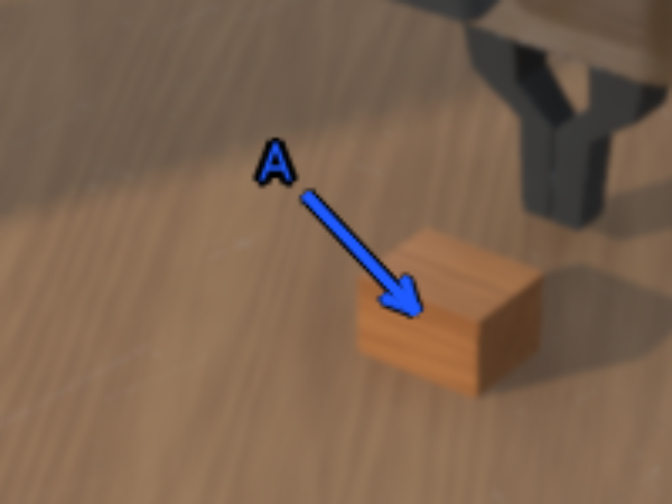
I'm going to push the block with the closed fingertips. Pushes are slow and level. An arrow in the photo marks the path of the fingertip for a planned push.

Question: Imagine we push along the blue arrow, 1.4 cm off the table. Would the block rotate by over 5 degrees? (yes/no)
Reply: yes
